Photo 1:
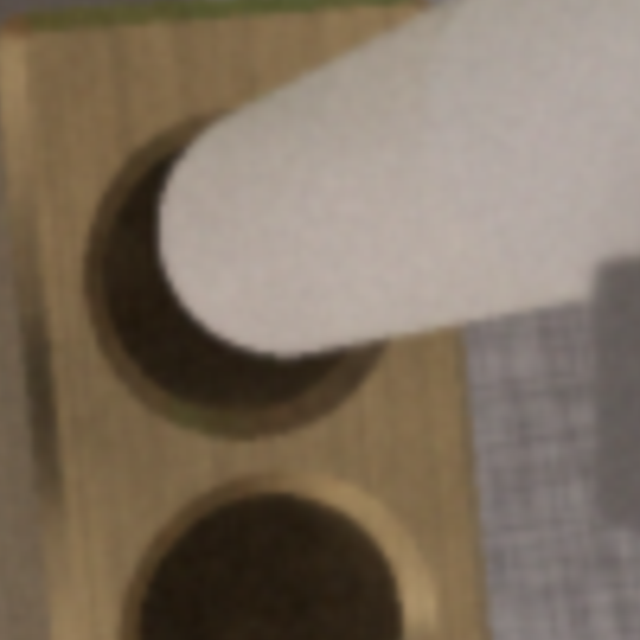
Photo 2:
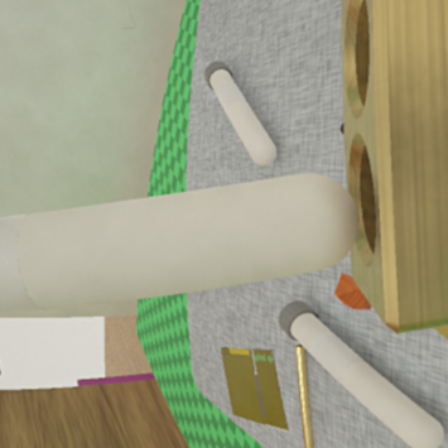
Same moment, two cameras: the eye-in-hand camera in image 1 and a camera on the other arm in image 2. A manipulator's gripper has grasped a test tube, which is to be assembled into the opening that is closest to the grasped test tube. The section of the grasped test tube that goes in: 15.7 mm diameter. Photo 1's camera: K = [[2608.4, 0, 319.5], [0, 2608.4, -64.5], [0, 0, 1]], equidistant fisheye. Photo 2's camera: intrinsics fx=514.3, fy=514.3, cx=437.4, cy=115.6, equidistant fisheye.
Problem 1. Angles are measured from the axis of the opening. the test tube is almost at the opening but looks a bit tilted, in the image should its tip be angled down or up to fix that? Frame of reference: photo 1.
its tip should be angled up.
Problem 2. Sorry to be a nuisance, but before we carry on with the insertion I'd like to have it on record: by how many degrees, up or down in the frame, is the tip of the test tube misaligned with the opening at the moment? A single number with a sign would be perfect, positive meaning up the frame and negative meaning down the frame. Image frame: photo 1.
-6°
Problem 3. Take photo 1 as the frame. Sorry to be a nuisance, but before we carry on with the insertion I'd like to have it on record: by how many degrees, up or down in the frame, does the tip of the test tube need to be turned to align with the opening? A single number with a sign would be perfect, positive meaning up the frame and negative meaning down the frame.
+6°
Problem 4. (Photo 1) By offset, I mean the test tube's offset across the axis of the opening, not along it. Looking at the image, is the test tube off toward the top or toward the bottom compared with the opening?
It's off toward the top of the image.
